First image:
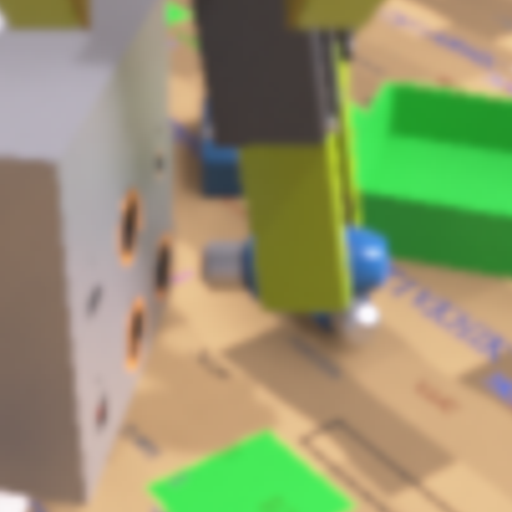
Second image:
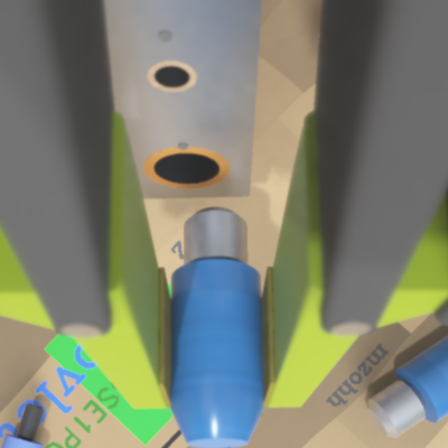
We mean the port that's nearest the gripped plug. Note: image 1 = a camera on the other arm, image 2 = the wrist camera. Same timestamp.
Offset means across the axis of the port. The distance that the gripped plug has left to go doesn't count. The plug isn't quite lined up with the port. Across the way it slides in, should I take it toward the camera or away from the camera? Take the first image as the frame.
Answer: toward
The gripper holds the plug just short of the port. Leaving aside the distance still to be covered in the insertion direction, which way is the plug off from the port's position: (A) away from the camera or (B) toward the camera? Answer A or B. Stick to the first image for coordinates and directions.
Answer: A
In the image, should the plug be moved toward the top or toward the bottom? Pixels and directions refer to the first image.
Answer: Bottom
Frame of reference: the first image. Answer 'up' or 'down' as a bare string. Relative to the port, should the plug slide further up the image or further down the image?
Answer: down
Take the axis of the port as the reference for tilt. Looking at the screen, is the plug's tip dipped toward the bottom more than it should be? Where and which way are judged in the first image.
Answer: Yes
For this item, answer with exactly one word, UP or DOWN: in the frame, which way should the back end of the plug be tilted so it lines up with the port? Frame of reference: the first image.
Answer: DOWN
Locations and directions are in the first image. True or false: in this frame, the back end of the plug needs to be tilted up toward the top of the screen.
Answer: False
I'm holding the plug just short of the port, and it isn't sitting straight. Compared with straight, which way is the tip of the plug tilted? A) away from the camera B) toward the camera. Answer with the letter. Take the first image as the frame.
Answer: A
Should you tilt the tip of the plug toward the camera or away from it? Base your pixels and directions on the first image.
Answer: toward
